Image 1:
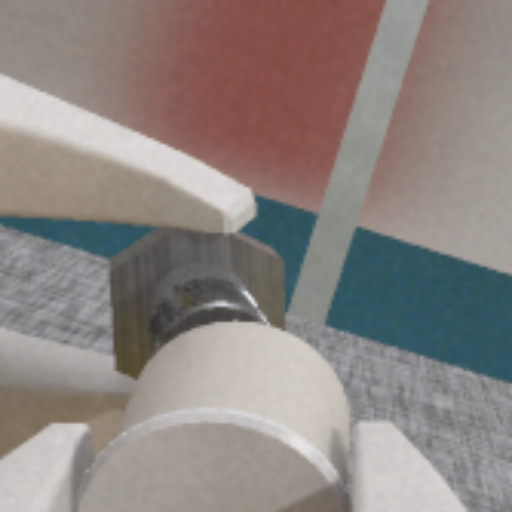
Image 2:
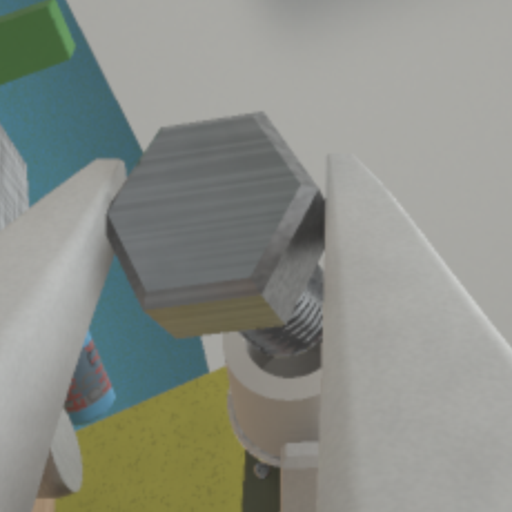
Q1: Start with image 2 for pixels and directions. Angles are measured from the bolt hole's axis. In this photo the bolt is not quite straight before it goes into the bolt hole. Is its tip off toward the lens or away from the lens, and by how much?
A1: Away from the lens, 12.3°
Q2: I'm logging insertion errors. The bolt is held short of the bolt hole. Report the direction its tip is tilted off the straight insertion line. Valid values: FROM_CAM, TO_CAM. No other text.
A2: FROM_CAM
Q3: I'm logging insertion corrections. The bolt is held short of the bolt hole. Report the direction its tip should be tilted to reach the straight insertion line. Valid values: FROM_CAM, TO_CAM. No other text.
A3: TO_CAM
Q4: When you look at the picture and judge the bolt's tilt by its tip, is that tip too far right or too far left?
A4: The tip is too far right.
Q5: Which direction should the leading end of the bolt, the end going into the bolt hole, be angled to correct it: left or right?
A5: left
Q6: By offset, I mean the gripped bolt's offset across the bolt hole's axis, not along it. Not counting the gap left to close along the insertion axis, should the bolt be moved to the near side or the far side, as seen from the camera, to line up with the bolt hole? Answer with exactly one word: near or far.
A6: far
